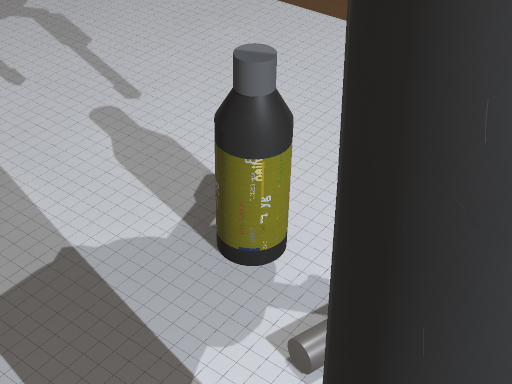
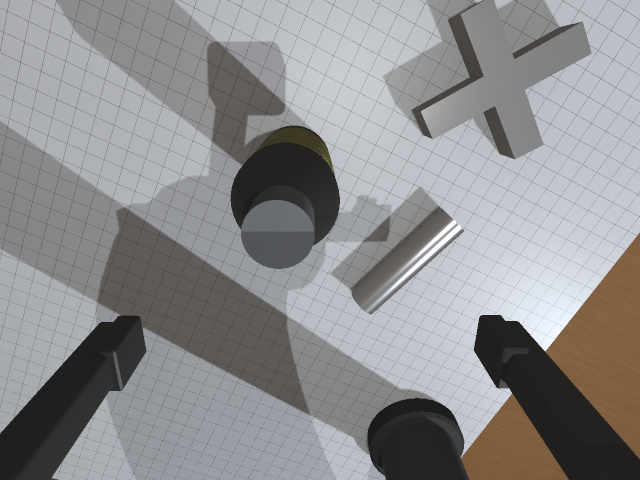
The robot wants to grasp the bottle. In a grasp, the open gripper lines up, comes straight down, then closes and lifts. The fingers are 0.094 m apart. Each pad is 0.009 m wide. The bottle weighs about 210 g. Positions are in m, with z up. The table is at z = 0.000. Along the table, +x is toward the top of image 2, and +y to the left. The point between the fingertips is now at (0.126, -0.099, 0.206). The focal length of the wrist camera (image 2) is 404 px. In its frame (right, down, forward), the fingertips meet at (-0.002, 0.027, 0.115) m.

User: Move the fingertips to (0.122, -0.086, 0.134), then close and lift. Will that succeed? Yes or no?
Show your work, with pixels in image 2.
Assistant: Open fingertips: (177, 250) and (386, 250)
Their height above the table: 0.134 m
Way in: clear.
The fingers overlap it by 0.025 m from their tips.
They meet a corner or a slope.
That's too steep for friction to hold.
Answer: No

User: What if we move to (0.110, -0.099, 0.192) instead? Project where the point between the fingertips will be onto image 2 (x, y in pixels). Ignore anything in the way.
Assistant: (311, 351)

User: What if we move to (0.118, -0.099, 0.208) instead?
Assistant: (311, 361)

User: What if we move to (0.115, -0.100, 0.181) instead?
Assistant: (314, 318)

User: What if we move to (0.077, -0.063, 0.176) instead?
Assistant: (221, 398)

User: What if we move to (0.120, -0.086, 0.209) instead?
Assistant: (264, 361)

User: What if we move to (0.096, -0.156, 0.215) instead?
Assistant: (508, 436)

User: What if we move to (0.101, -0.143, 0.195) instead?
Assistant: (445, 378)

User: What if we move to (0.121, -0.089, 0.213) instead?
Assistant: (272, 365)
